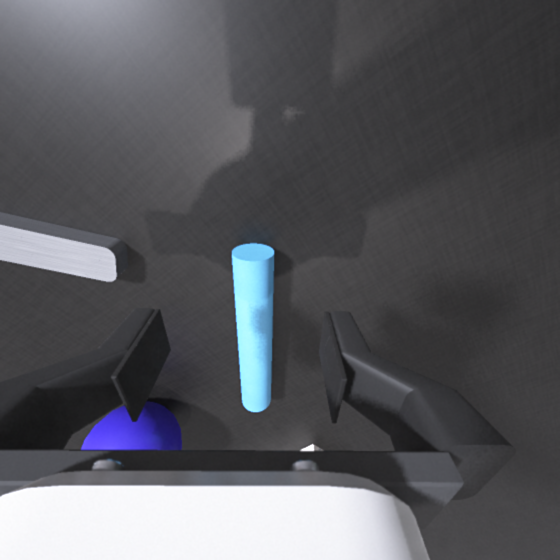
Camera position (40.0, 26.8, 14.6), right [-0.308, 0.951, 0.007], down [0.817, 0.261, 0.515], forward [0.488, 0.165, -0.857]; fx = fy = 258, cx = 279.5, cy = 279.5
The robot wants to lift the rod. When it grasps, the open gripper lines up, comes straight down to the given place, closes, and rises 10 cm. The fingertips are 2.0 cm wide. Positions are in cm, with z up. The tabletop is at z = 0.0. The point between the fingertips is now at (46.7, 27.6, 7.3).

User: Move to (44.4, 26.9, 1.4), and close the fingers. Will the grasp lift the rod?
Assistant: No.
